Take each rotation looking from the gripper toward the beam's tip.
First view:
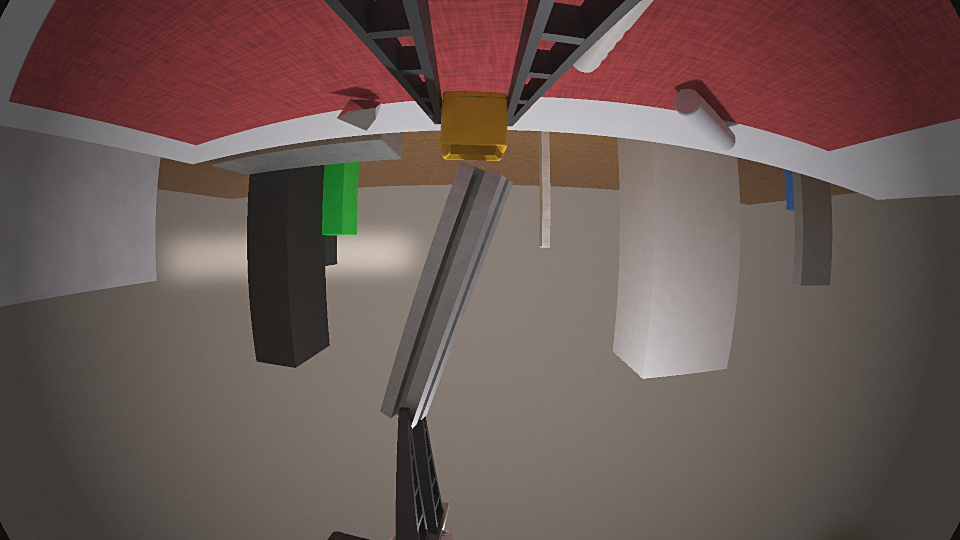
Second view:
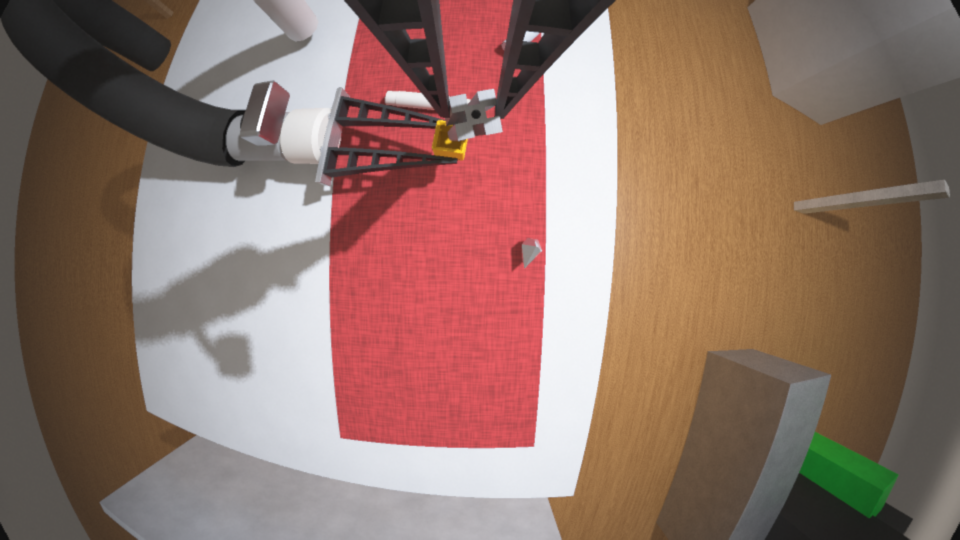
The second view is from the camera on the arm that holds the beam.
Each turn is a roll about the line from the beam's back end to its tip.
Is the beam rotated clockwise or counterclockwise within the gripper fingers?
counterclockwise
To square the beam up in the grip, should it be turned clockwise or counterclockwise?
clockwise
